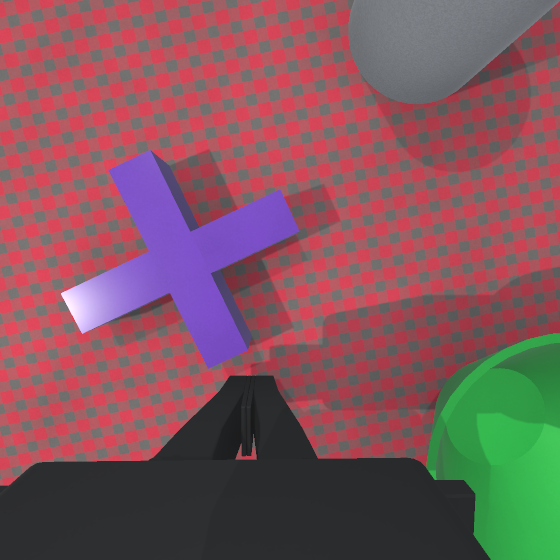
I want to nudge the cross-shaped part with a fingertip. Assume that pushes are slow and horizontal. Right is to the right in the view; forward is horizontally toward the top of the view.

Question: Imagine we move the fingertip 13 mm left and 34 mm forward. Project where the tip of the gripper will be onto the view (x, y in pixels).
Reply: (222, 320)

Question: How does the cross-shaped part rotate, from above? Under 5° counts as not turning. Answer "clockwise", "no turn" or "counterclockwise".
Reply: no turn

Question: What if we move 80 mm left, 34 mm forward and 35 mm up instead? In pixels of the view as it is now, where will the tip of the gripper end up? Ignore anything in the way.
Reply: (5, 341)

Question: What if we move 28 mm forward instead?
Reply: (251, 333)

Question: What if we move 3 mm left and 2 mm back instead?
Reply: (245, 399)

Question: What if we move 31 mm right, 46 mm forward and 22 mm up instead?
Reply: (330, 301)
